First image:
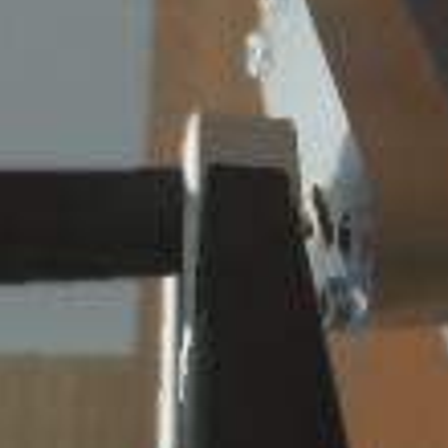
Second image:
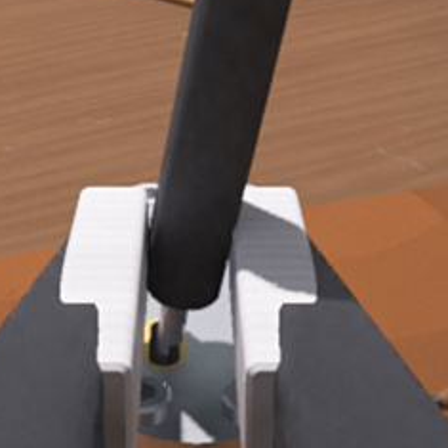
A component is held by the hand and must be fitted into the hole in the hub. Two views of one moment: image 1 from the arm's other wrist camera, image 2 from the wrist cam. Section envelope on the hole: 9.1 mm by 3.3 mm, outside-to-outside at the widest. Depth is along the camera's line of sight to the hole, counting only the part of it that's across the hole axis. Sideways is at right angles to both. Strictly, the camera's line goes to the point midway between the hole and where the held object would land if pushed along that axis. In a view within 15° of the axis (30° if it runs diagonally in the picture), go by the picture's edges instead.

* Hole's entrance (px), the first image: [322, 214]
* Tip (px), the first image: [298, 211]
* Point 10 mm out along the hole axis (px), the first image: [234, 217]
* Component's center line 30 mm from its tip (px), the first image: [43, 225]
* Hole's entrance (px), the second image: [164, 342]
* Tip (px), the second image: [171, 318]
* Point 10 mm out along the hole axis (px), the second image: [164, 257]
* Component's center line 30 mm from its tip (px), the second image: [224, 79]
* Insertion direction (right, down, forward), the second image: [0.00, 0.92, 0.39]
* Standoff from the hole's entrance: 2.8 mm
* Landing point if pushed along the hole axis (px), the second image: [171, 342]
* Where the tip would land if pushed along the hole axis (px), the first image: [323, 210]
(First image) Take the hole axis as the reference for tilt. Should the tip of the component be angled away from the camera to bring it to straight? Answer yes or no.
no
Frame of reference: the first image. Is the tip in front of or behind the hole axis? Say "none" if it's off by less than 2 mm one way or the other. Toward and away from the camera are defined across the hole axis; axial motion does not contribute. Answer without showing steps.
none
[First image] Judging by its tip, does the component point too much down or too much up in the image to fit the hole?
up
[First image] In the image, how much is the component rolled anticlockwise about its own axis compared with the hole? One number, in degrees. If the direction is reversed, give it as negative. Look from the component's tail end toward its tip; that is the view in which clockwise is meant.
0
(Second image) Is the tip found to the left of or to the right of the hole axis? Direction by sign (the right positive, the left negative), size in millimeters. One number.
0.7
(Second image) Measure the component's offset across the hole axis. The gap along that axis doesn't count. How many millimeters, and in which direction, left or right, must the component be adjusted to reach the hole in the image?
0.7 mm, left
